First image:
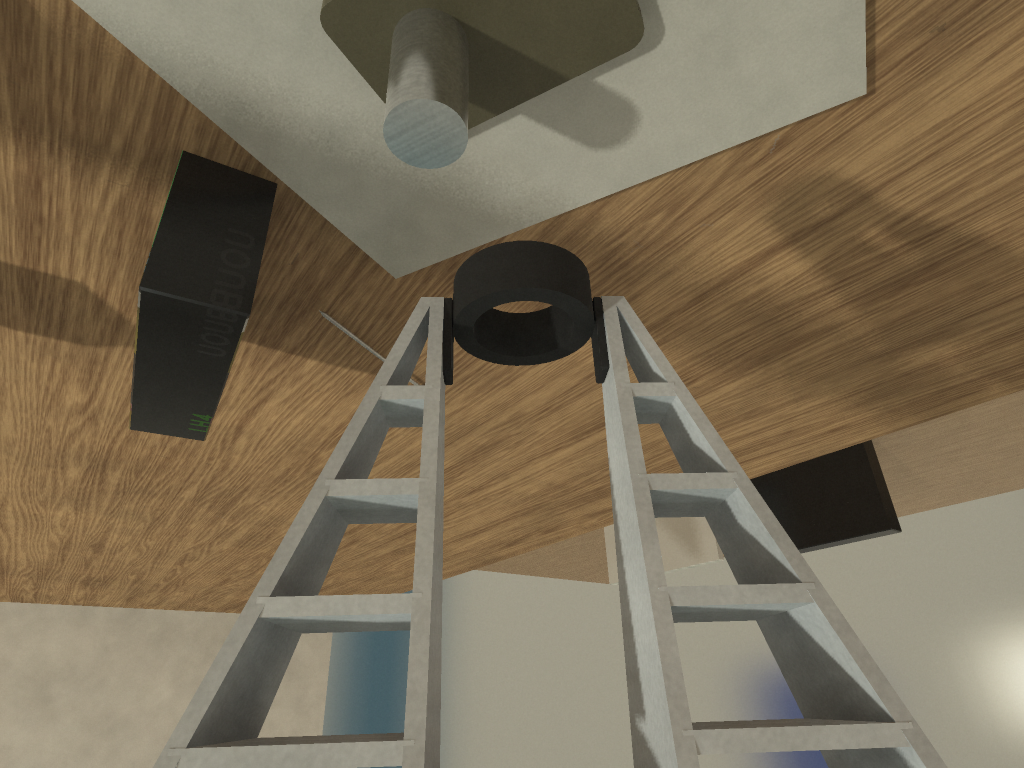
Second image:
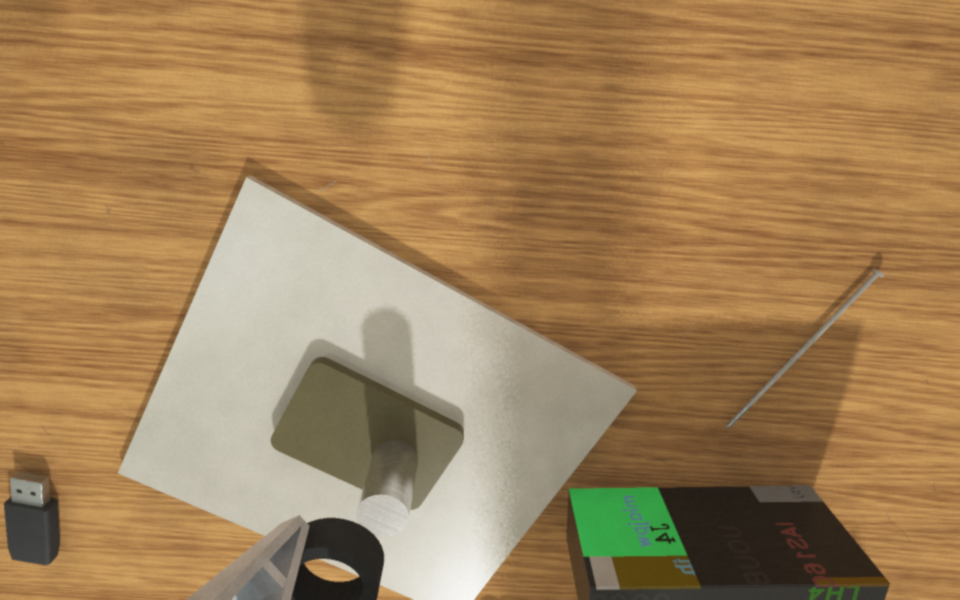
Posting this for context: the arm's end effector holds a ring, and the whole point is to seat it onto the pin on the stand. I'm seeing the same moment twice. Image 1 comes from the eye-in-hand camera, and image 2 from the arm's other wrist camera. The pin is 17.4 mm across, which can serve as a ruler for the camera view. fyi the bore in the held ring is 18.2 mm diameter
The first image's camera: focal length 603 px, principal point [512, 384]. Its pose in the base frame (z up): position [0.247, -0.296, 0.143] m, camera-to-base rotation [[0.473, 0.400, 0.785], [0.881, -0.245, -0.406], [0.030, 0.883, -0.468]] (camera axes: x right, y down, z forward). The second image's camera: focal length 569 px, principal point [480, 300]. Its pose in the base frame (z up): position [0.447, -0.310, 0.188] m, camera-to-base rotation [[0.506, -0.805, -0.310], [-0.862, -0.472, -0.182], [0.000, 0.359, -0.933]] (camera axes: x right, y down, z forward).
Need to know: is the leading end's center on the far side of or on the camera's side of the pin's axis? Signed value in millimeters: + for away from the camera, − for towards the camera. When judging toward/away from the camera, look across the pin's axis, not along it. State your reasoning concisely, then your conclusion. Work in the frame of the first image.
The first image: leading end at [521, 285], pin at [425, 136]
The second image: leading end at [336, 555], pin at [382, 516]
Let g be the gap along the axis, d the offset away from the first image's camera, and s the offset to the right in the first image
s ≈ 18.8 mm
In the first image it looks 23.9 mm out along the axis: 0.64 g + 0.76 d - 0.08 s = 23.9
In the second image it looks 11.4 mm out along the axis: 0.68 g - 0.49 d - 0.55 s = 11.4
Solving: g = 34.9 mm, d = 4.0 mm
Final answer: 4.0
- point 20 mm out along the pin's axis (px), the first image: [422, 208]
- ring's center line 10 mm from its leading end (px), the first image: [523, 330]
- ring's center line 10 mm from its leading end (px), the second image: [326, 587]
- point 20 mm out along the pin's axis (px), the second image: [371, 564]
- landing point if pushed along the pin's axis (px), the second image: [362, 469]
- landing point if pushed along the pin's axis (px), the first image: [515, 153]
